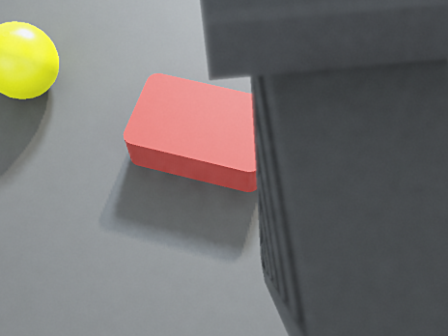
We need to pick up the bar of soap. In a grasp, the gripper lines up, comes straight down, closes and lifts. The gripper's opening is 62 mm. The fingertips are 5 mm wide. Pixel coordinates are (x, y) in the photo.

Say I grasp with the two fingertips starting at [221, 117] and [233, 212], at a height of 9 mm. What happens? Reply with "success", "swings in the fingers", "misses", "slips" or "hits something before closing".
hits something before closing
